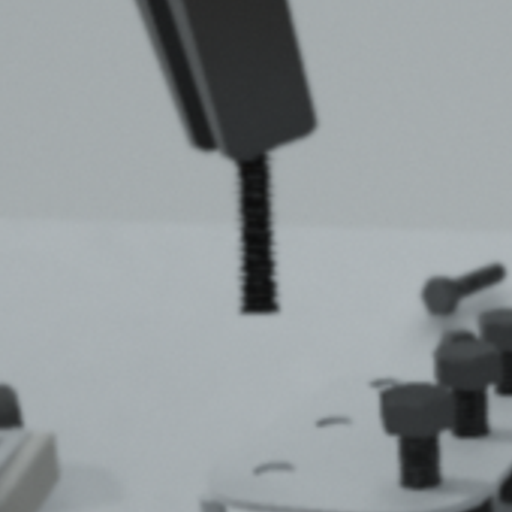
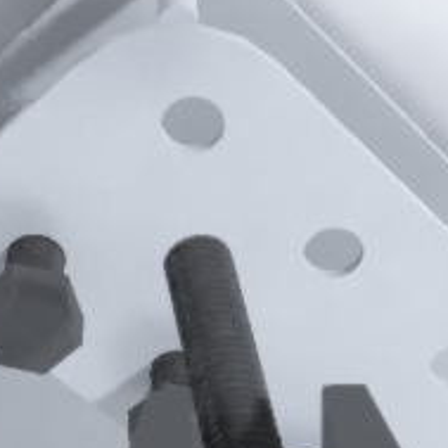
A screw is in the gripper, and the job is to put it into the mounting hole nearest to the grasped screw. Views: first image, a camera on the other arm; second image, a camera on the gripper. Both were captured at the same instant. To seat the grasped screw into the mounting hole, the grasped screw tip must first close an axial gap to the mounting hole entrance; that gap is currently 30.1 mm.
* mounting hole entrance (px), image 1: [274, 469]
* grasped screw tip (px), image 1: [259, 313]
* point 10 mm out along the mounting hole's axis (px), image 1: [269, 418]
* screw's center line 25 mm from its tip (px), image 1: [253, 173]
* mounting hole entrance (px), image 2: [192, 125]
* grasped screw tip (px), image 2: [197, 259]
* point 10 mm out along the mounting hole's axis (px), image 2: [194, 166]
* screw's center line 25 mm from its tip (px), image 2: [236, 417]
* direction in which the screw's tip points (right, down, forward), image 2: [-0.15, -0.70, 0.69]
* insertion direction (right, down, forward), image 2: [-0.01, -0.64, 0.77]
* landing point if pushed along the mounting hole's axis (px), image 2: [192, 125]
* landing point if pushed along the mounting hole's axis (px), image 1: [274, 469]
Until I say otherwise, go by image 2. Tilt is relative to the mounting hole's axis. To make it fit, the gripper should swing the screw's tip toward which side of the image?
Right
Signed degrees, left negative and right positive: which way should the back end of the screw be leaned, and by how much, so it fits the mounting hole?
-8°
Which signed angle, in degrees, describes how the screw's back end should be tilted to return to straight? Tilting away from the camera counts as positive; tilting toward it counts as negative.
-6°
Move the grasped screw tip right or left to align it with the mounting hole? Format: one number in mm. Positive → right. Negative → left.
0.0
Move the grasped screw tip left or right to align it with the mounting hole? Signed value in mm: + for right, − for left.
0.0
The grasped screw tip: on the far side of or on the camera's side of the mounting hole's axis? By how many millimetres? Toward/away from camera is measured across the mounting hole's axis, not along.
0.0 mm
